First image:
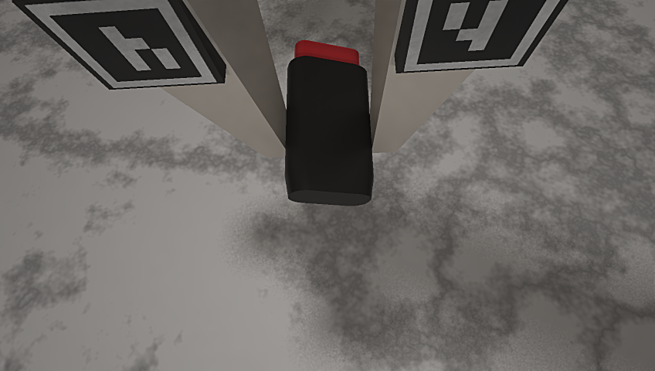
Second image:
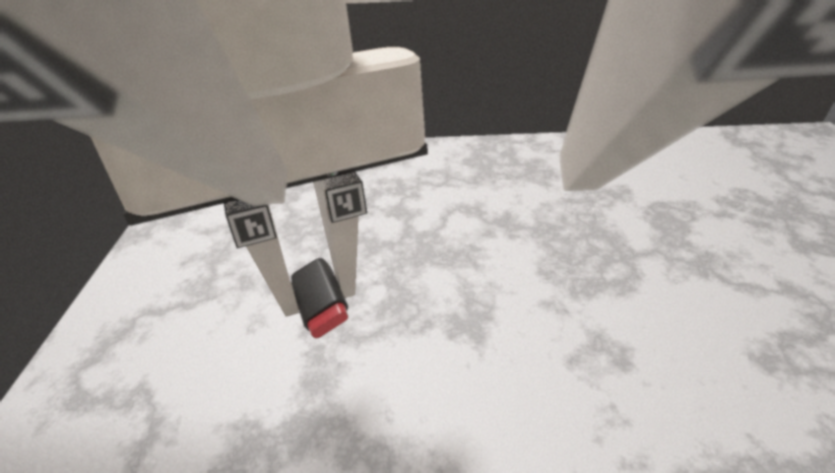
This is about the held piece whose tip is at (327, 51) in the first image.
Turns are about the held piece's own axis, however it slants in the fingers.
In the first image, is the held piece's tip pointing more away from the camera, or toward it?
away

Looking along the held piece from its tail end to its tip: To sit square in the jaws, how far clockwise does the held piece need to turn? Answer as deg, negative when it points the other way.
-20

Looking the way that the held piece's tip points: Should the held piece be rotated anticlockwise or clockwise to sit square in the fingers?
anticlockwise

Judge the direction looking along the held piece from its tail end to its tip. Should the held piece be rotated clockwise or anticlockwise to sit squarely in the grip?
anticlockwise

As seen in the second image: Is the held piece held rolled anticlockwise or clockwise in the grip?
anticlockwise
